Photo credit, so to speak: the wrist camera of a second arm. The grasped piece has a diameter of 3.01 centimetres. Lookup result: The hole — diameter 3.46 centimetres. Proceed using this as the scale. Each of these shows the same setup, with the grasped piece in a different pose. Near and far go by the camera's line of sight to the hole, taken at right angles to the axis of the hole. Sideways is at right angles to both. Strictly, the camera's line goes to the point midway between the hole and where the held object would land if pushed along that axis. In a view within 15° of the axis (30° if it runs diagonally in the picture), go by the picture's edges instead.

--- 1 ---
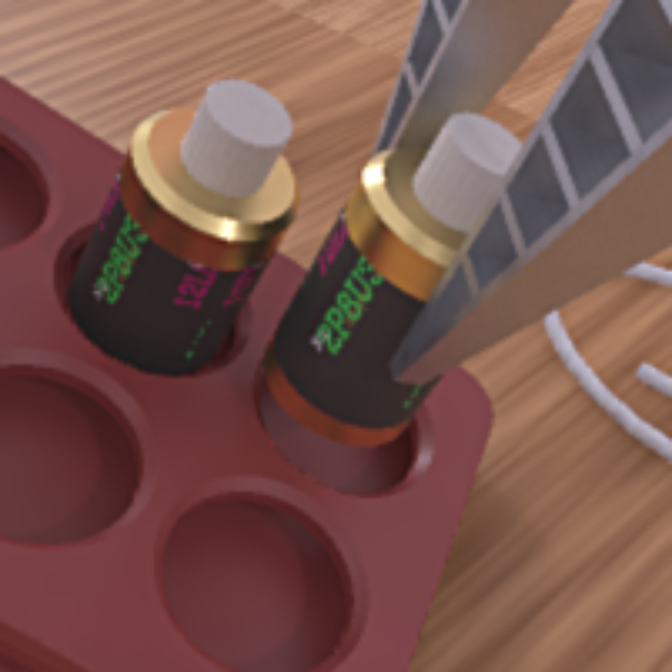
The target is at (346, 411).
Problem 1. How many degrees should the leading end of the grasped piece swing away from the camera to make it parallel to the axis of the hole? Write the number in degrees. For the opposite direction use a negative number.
4
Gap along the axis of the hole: 6 mm

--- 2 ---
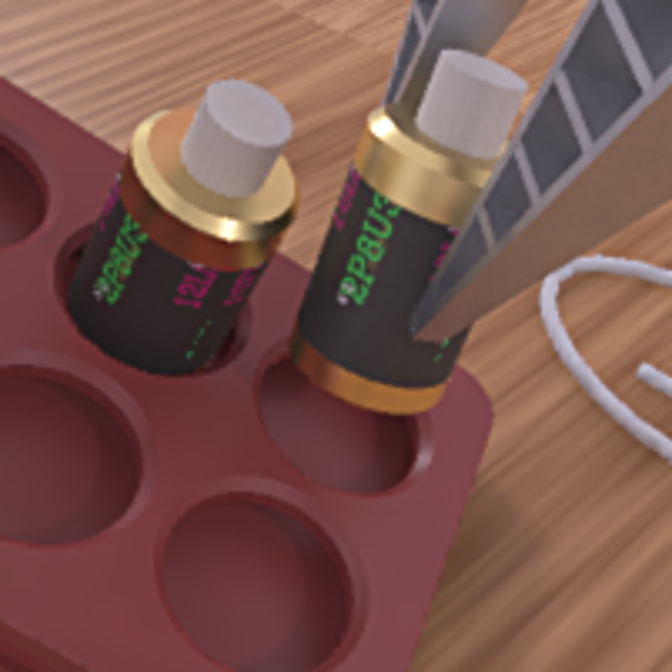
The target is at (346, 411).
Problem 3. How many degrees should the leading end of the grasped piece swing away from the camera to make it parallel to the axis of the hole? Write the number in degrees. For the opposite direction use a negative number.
14
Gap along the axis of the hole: 12 mm

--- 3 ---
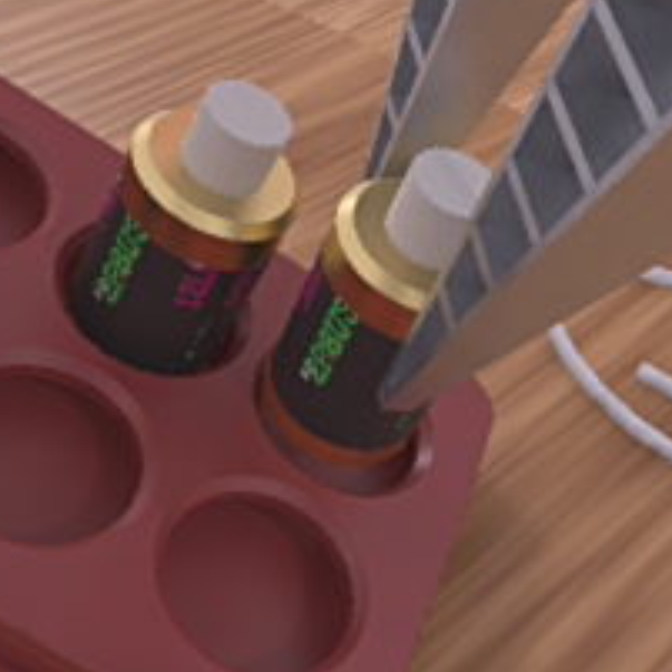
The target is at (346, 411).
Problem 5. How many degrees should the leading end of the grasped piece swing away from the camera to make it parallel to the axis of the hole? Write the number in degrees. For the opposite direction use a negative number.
-4
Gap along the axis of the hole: 2 mm

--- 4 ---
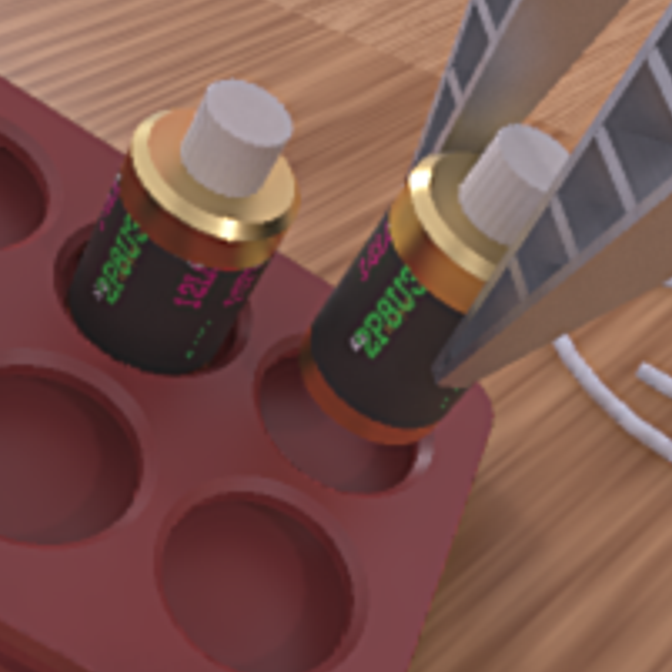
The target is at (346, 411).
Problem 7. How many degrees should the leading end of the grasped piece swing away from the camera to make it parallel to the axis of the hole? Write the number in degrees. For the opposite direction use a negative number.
0
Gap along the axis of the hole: 10 mm

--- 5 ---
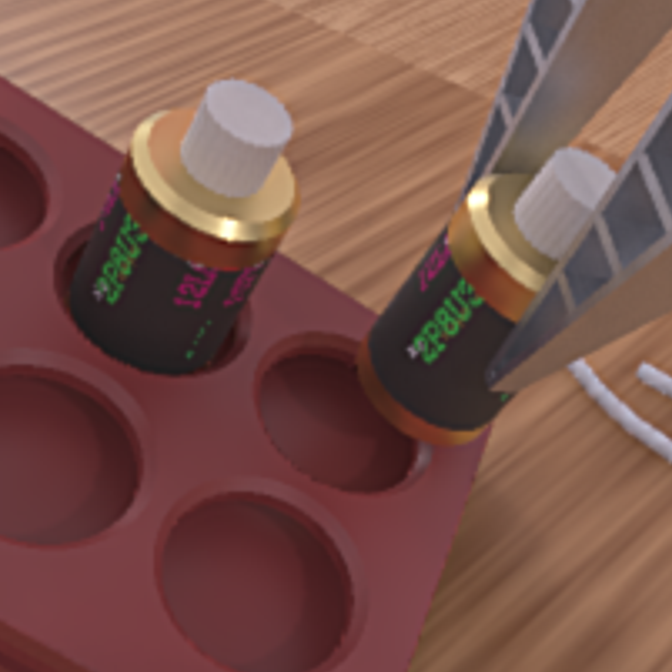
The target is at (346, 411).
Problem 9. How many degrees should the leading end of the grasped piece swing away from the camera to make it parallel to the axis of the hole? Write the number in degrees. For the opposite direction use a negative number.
0
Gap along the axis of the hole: 4 mm

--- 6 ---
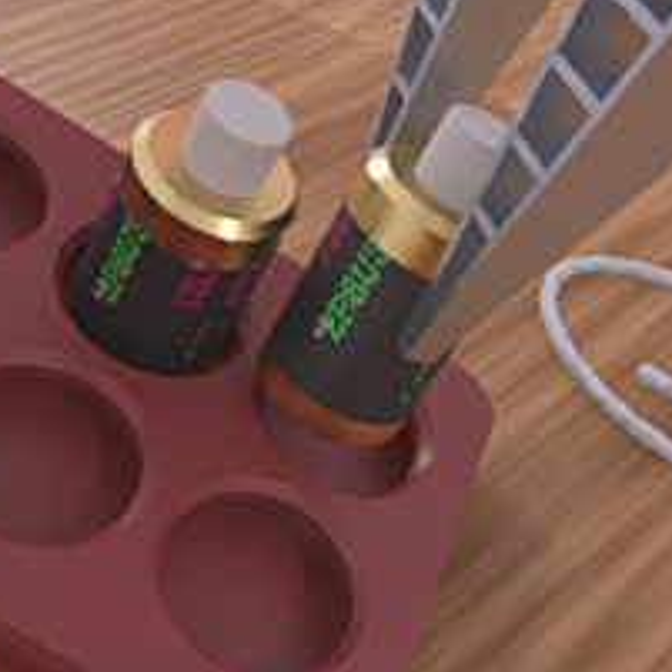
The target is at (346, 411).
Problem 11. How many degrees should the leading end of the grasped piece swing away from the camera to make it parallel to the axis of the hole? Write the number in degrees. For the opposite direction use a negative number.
13
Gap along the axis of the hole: 5 mm

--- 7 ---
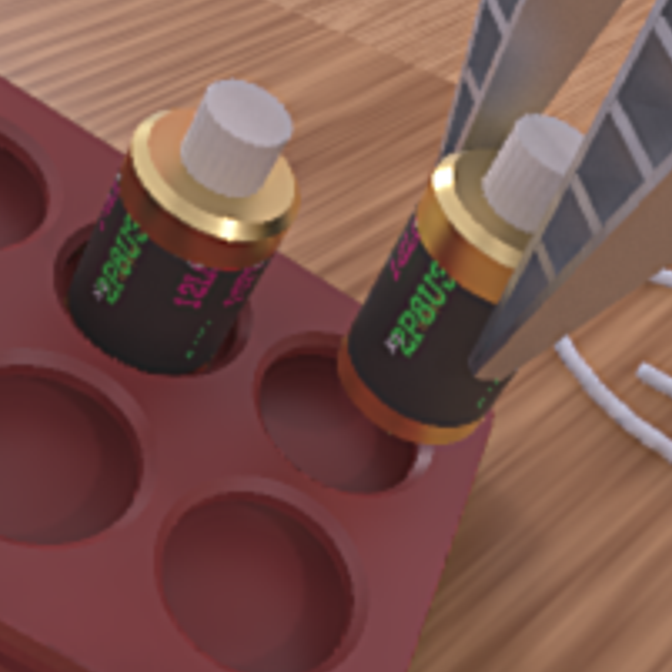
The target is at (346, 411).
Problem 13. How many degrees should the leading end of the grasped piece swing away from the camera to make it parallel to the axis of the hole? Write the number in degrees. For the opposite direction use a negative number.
0
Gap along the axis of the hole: 11 mm

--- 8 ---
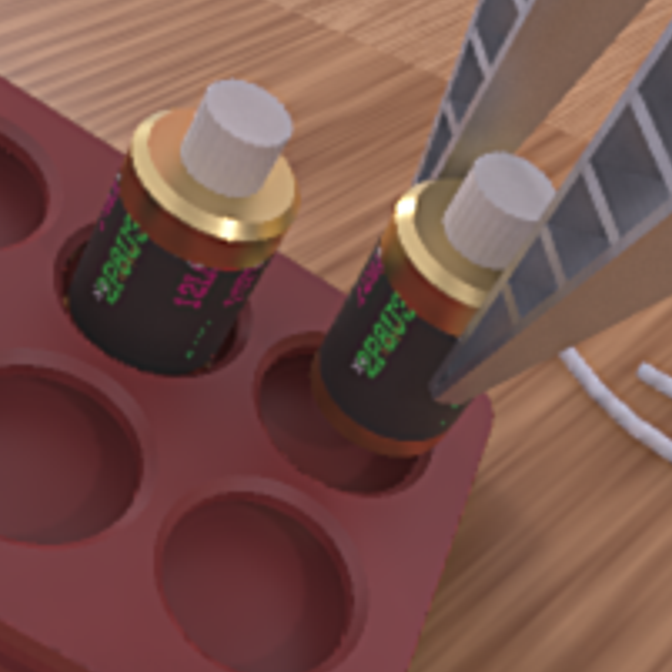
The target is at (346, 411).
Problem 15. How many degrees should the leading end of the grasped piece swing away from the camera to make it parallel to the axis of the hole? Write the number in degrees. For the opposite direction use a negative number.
-3
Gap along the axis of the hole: 1 mm
